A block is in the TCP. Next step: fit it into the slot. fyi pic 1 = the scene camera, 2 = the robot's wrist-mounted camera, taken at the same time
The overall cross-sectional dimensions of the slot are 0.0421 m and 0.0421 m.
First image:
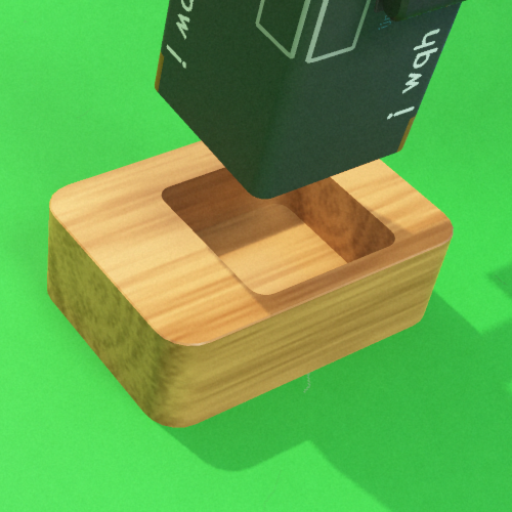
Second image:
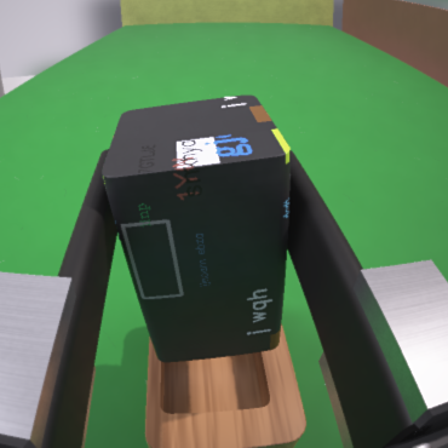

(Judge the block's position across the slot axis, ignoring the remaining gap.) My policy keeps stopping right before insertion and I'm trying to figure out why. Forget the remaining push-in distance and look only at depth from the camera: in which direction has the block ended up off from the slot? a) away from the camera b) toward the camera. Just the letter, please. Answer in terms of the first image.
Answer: b

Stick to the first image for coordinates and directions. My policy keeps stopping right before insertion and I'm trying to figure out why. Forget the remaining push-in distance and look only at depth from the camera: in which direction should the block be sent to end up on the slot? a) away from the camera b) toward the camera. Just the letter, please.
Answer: a

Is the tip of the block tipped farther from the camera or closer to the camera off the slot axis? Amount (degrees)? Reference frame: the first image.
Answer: farther, 4°

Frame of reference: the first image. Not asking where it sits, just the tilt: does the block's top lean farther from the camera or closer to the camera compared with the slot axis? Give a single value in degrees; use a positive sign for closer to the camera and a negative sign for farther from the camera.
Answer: 4

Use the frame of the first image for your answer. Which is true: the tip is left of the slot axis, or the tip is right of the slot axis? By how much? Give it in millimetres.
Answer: left, 4 mm

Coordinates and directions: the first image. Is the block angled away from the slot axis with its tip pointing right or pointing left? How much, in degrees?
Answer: left, 4°

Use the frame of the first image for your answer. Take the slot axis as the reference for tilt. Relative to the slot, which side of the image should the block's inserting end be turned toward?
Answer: Right

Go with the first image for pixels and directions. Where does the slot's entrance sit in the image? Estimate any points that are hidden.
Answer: [277, 215]

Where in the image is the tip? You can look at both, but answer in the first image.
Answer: [278, 115]

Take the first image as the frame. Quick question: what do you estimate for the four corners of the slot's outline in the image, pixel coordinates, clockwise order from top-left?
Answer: [154, 191], [292, 143], [402, 240], [259, 299]

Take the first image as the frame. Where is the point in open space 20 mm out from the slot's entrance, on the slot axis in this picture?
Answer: [292, 146]

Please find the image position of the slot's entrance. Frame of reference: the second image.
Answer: [212, 367]

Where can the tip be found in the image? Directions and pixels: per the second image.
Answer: [213, 311]

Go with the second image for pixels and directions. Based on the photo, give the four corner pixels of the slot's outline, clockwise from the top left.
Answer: [161, 329], [255, 324], [271, 406], [160, 413]

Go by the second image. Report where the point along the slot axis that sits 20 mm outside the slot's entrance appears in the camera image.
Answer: [214, 340]

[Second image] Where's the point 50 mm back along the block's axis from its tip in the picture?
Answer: [200, 198]

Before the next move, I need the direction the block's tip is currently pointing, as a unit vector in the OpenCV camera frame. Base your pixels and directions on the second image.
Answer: [0.14, 0.89, 0.44]

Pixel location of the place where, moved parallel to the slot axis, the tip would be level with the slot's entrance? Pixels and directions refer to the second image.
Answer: [211, 354]

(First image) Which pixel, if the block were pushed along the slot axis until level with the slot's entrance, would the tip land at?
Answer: [256, 223]
